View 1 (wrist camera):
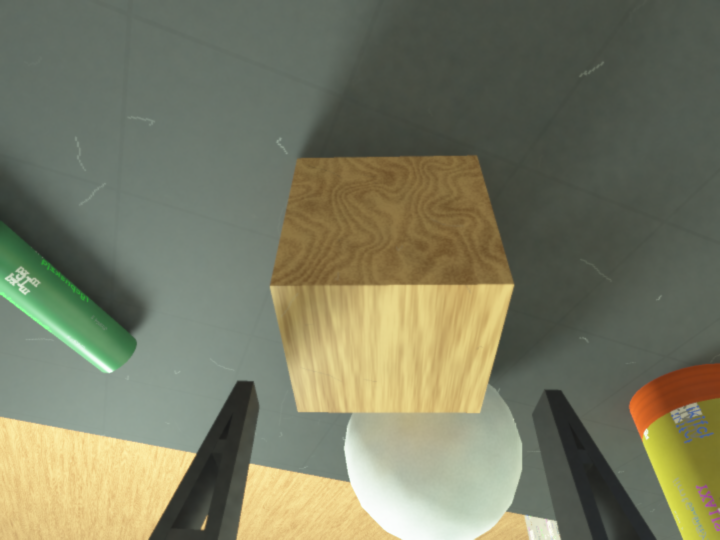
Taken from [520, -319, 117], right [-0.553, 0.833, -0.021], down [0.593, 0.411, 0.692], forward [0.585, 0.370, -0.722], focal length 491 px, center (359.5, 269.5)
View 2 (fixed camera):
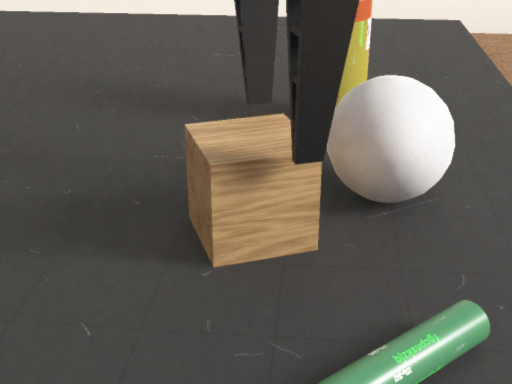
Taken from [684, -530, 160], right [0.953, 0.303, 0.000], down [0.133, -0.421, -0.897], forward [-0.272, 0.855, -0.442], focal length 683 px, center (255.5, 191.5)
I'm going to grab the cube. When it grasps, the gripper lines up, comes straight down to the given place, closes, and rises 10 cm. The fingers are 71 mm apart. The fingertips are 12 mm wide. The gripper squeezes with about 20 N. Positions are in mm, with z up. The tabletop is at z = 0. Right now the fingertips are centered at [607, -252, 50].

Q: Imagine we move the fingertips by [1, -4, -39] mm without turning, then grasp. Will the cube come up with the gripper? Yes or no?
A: Yes

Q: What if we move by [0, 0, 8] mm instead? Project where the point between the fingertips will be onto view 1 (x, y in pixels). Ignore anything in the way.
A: [398, 426]

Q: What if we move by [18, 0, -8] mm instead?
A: [359, 401]

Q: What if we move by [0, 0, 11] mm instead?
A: [398, 439]

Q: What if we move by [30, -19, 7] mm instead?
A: [272, 449]
